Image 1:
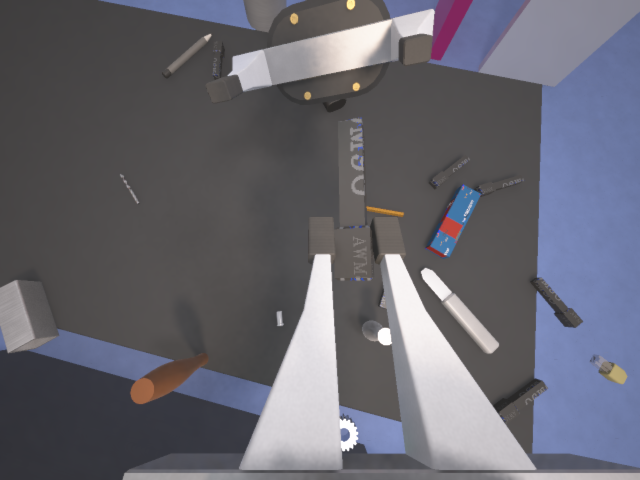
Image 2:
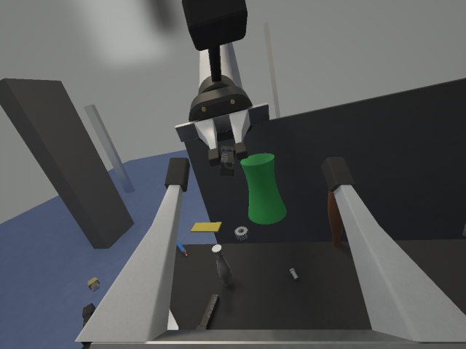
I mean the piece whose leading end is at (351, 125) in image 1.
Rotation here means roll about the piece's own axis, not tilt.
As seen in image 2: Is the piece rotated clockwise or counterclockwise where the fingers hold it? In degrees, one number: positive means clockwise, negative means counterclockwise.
18
